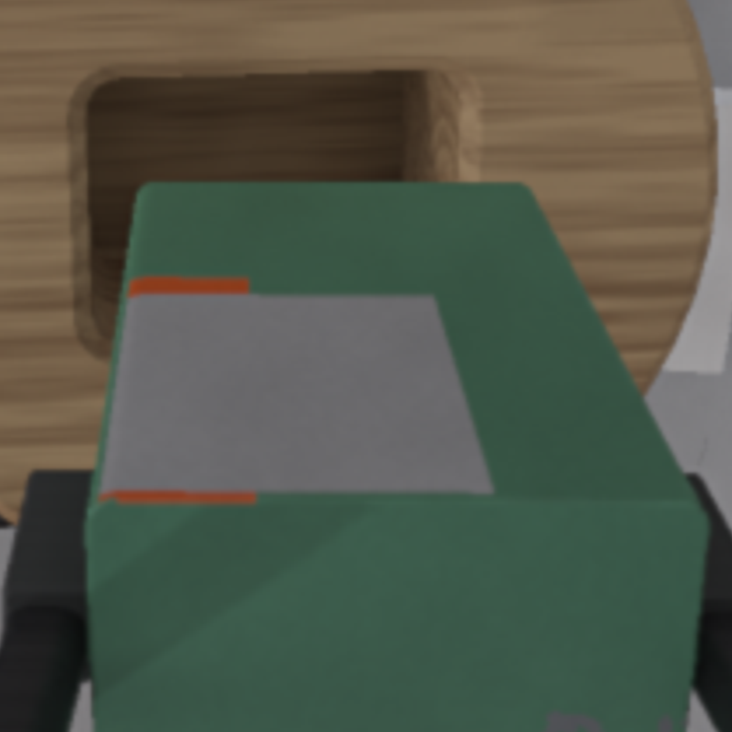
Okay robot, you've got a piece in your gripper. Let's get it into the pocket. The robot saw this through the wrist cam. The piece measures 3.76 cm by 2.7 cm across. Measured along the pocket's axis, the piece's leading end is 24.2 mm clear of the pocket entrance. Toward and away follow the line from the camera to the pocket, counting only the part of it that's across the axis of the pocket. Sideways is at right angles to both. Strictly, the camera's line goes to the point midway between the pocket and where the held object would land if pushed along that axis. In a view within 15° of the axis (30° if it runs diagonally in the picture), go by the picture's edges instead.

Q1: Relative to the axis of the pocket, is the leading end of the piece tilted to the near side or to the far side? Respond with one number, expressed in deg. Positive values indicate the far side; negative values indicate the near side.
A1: -1

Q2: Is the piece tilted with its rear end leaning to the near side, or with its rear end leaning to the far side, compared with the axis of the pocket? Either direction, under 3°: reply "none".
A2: none

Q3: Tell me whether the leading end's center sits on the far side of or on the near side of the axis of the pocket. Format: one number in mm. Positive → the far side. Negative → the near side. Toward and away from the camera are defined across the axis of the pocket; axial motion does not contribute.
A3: 3.2

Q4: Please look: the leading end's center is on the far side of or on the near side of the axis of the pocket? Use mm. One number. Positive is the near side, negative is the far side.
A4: -3.2

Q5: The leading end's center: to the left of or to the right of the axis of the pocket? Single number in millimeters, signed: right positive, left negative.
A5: 1.2

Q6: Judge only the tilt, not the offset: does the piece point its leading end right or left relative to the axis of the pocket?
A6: right

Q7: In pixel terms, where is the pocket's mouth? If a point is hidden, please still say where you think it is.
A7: [276, 214]

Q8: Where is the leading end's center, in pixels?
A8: [332, 312]

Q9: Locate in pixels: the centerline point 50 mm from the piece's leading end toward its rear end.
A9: [380, 628]

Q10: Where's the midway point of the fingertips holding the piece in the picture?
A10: [362, 513]

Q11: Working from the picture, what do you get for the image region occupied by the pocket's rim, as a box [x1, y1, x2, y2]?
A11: [84, 72, 465, 352]

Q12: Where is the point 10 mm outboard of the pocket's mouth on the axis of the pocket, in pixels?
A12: [288, 242]

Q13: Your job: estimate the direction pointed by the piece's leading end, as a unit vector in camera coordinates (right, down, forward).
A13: [0.02, -0.31, 0.95]

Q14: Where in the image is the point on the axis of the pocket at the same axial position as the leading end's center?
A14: [308, 289]

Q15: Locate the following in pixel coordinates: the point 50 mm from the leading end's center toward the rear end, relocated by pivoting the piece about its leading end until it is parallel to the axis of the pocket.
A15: [453, 584]

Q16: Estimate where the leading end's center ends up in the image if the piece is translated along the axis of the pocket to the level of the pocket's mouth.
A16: [297, 234]
